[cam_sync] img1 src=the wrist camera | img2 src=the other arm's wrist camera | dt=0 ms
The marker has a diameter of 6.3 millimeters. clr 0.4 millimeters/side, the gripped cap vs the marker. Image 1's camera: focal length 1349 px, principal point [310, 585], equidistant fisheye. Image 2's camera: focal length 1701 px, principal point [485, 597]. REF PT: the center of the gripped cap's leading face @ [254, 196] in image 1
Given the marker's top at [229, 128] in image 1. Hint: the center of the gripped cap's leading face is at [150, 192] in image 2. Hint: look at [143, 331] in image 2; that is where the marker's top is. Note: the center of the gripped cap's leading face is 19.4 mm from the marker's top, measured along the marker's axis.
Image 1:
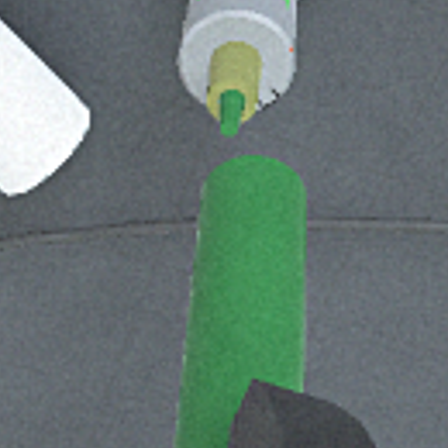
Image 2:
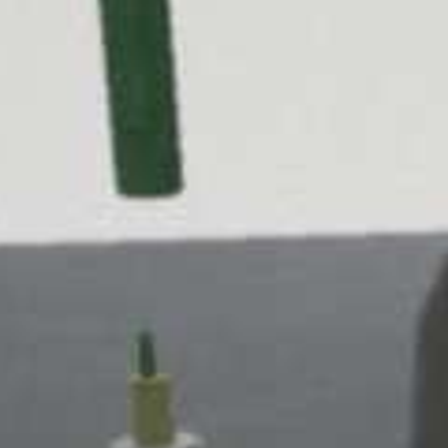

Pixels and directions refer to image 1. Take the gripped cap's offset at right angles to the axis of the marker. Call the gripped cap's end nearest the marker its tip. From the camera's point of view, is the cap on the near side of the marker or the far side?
The near side.
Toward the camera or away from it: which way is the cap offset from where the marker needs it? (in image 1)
Toward
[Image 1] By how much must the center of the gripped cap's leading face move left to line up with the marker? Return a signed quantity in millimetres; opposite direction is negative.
3.1
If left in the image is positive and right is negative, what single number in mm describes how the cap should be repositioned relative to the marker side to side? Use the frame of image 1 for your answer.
+3.1 mm
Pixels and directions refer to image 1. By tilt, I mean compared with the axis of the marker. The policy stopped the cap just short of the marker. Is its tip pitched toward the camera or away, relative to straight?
Its tip is pitched toward the camera.
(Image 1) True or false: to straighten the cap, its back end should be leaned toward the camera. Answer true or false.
true
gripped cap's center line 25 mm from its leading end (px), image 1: [242, 376]
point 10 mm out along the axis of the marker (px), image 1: [224, 173]
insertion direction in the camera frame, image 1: [0.00, -0.73, 0.69]
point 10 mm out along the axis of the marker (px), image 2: [137, 262]
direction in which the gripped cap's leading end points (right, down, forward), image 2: [0.00, 0.90, 0.43]
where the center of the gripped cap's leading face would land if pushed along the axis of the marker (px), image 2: [162, 325]
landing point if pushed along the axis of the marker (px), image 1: [260, 106]
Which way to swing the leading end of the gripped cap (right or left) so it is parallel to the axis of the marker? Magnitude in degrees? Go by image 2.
right, 1°
